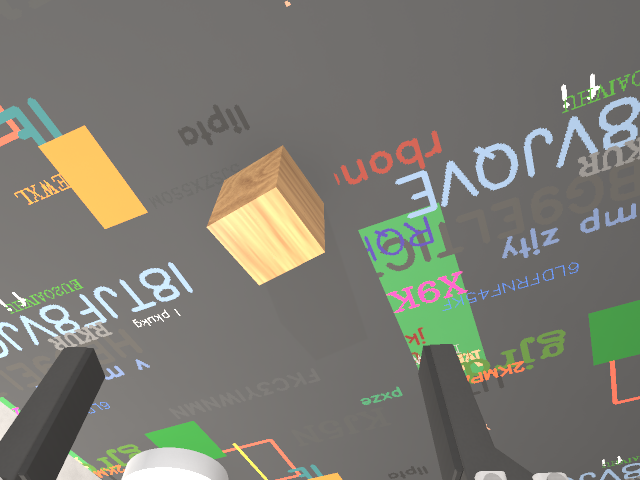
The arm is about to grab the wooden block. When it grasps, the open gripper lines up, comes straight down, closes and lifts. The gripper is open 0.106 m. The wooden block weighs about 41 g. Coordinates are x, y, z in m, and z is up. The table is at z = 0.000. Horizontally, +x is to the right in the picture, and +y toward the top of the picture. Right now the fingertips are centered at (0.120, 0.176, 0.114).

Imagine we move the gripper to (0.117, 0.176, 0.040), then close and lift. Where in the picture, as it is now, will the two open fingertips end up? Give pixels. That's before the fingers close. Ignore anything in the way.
(156, 238) and (384, 236)

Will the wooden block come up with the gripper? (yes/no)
yes

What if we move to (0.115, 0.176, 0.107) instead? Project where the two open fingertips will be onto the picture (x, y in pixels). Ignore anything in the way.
(92, 346) and (401, 343)

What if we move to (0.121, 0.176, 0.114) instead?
(101, 361) and (421, 359)

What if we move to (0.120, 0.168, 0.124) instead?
(94, 403) and (423, 400)

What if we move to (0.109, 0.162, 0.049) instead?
(138, 274) and (365, 273)

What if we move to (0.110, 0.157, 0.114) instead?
(87, 399) and (386, 396)

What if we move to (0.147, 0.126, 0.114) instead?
(204, 448) and (473, 445)

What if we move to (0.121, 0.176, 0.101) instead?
(115, 333) and (414, 331)
